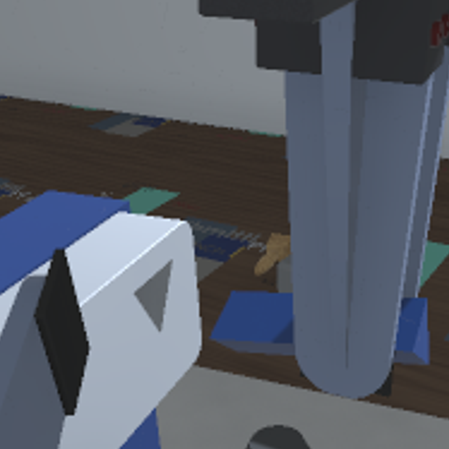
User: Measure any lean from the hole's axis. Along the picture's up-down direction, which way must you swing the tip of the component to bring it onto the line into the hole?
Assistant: Upward
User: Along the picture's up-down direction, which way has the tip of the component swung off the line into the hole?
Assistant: Downward
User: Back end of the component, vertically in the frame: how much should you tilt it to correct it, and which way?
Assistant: 6°, down
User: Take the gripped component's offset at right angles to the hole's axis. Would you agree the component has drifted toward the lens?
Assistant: No
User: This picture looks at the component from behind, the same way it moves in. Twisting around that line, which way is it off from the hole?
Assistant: Counterclockwise.
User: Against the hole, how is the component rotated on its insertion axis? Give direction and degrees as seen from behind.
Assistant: Anticlockwise 18°
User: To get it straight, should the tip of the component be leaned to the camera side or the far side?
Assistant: Lean it 4° to the camera side.
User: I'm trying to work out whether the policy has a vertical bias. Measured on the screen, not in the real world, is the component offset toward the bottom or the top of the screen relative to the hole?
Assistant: Bottom
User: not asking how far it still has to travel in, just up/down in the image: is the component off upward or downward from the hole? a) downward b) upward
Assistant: a
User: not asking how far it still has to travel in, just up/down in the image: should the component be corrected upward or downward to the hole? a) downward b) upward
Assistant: b
